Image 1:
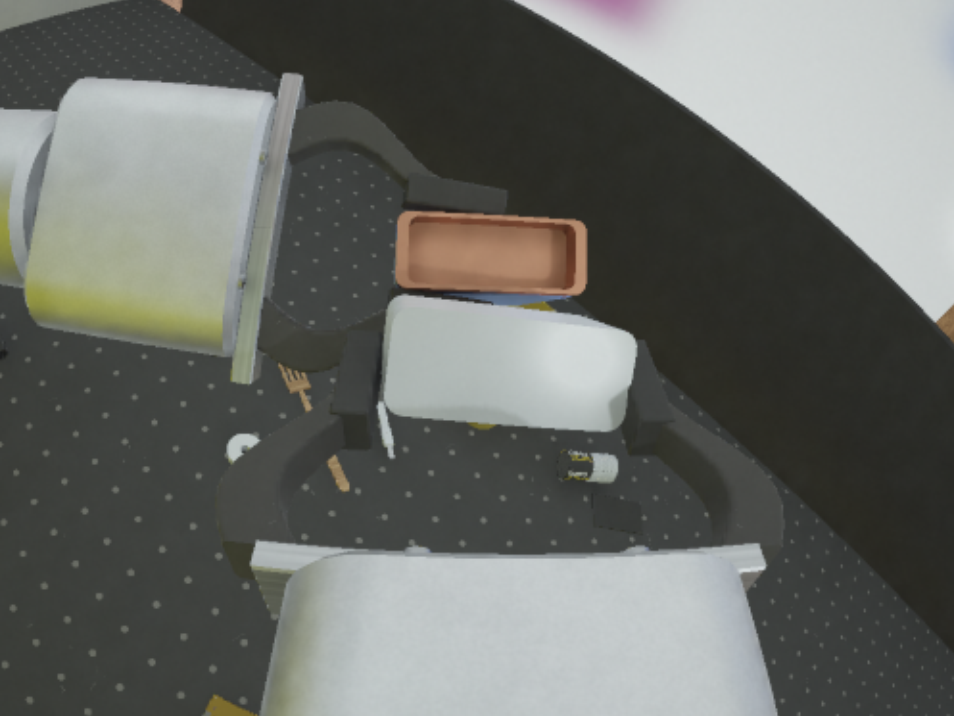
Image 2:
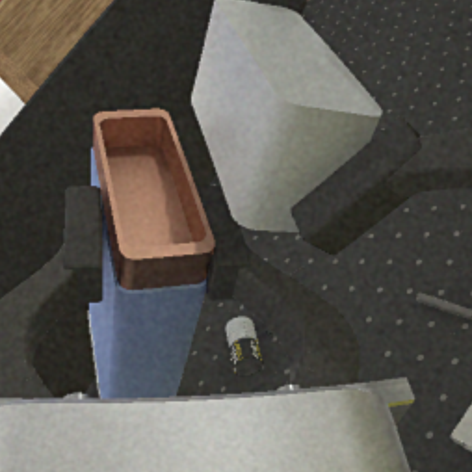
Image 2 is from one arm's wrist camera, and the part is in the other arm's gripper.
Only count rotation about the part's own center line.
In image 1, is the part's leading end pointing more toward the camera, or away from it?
away

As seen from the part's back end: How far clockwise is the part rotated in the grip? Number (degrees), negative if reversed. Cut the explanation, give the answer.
5

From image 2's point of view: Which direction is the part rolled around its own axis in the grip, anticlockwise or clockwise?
clockwise
